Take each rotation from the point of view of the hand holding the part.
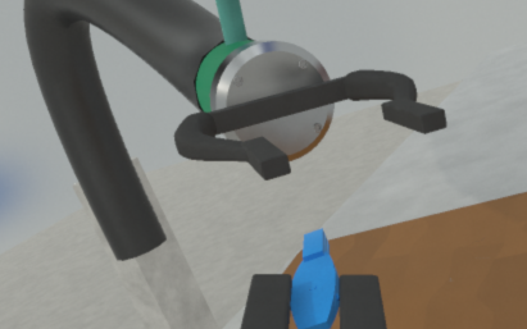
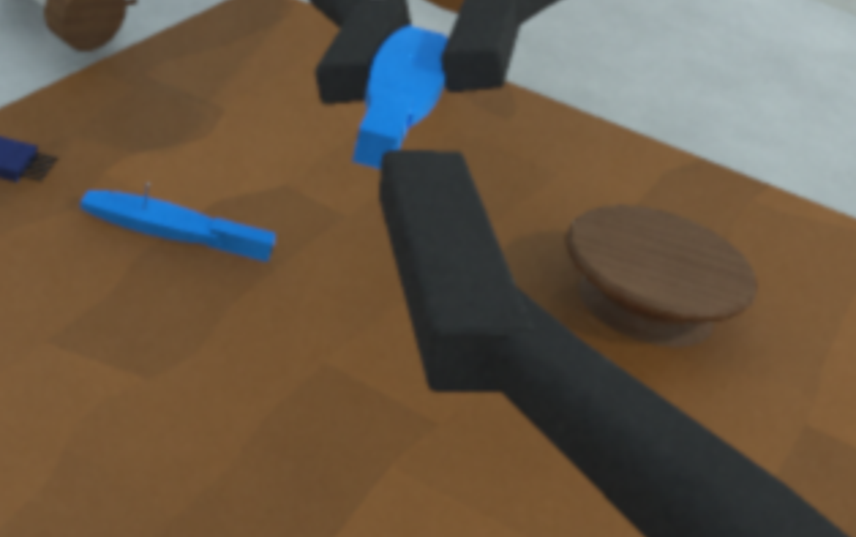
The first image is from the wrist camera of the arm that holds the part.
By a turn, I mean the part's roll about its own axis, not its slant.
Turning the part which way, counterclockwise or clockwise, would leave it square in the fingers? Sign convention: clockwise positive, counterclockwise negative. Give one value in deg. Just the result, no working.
+22
